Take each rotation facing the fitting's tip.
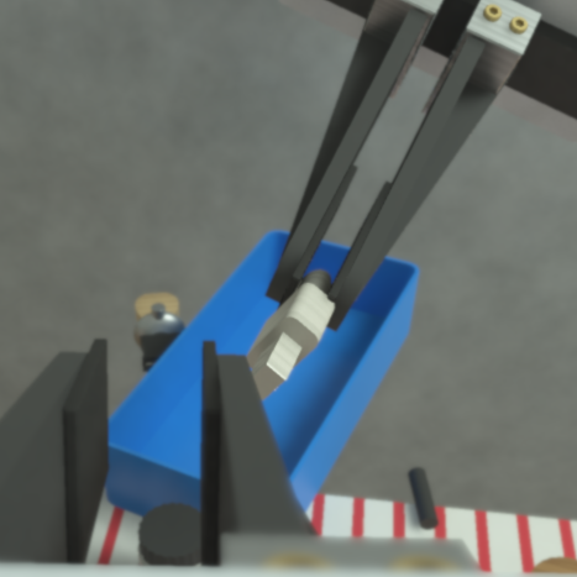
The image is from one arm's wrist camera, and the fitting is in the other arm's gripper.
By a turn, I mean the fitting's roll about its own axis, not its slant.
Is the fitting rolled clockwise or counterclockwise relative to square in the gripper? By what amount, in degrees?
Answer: Clockwise, 16°
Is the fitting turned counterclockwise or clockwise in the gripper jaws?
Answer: Clockwise
